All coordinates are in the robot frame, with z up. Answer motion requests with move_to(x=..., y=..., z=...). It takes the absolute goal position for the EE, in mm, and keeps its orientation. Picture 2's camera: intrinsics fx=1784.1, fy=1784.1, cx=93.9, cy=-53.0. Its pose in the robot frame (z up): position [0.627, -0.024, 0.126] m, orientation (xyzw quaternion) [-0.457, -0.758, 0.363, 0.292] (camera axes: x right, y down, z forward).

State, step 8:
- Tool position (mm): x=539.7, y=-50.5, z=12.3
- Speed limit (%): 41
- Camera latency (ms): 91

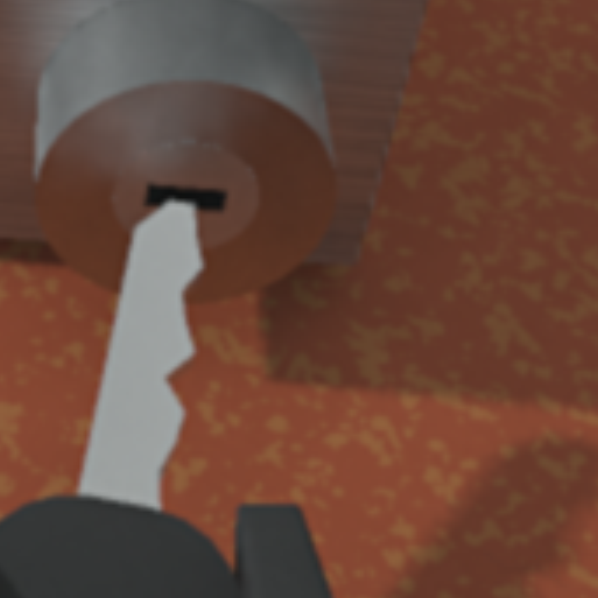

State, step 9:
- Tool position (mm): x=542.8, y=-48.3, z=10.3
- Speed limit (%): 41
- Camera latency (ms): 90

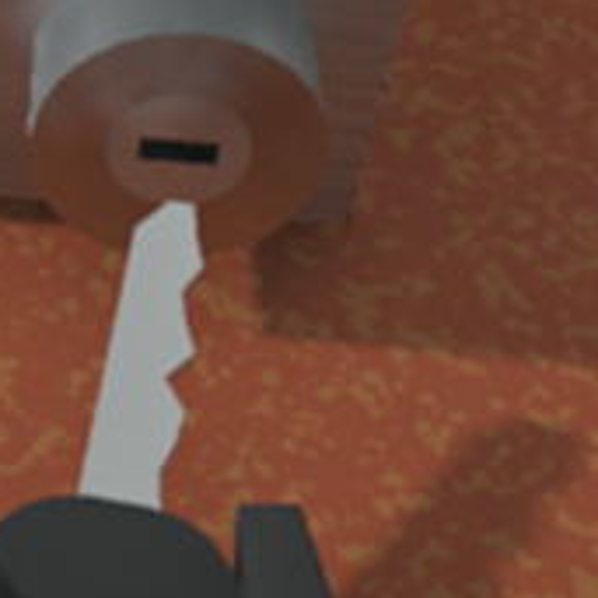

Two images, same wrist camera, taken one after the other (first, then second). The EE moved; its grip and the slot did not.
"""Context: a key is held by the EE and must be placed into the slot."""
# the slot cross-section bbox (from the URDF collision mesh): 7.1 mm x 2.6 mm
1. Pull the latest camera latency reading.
90 ms

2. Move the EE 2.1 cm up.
move_to(x=542.8, y=-48.3, z=31.3)

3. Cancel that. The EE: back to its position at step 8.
move_to(x=539.7, y=-50.5, z=12.3)

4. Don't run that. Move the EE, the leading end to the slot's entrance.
move_to(x=535.9, y=-51.5, z=10.2)
